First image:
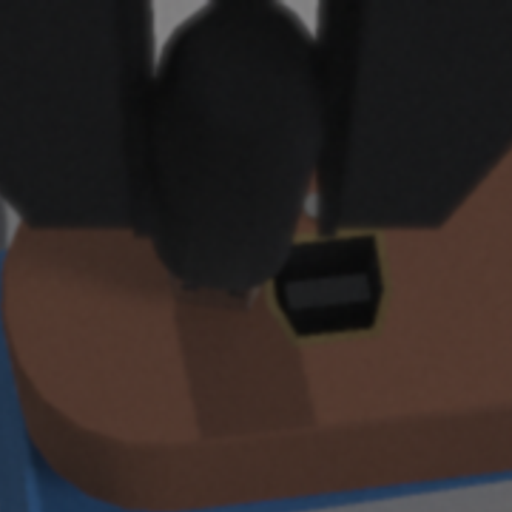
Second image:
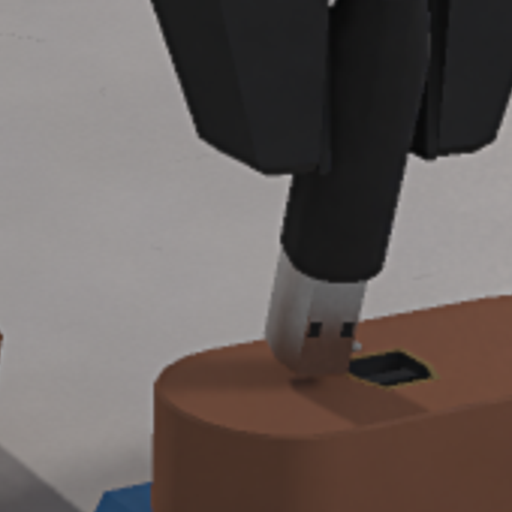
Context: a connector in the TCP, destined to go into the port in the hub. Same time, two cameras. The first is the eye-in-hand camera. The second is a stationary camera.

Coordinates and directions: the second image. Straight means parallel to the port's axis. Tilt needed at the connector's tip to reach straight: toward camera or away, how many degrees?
Toward, 11°
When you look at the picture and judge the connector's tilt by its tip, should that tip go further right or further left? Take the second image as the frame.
The tip should go further right.
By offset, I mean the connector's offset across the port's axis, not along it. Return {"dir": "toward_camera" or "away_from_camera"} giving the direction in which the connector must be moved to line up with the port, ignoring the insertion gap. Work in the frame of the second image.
{"dir": "away_from_camera"}
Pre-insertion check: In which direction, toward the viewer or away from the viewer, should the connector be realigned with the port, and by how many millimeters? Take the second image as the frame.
Away from the viewer, 3.3 mm
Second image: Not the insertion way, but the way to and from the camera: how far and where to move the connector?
3.3 mm farther from the camera
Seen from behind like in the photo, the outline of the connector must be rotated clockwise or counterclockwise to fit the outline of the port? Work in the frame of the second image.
counterclockwise
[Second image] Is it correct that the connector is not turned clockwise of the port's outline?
No
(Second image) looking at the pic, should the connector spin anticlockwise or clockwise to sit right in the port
anticlockwise
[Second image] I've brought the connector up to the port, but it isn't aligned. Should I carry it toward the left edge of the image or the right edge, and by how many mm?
The right edge, 8.2 mm
